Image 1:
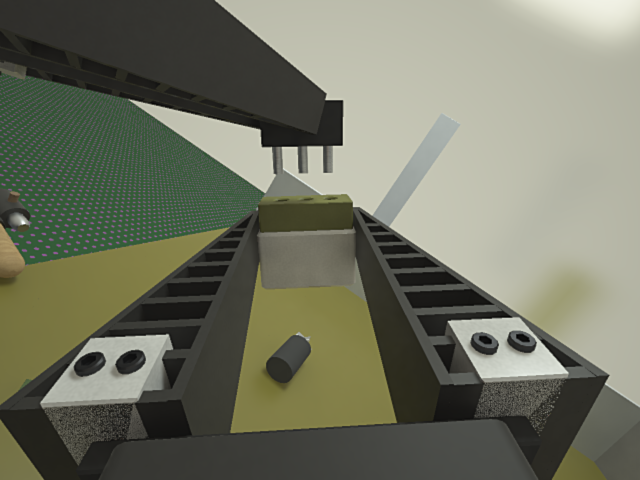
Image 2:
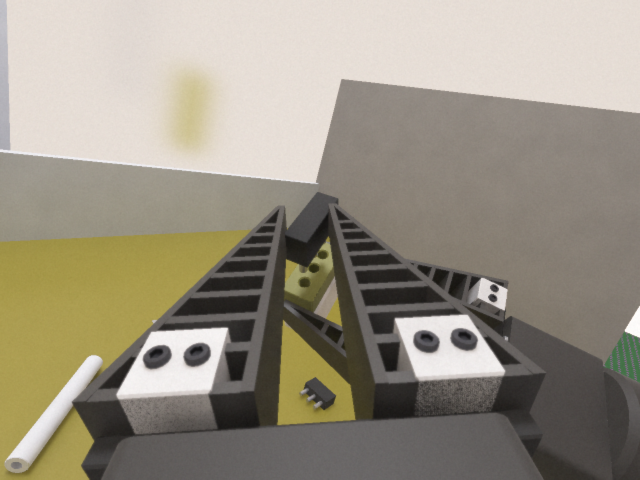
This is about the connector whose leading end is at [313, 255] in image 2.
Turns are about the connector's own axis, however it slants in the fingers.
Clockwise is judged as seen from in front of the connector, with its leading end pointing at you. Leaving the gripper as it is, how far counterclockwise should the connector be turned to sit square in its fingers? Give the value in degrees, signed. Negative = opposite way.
-30
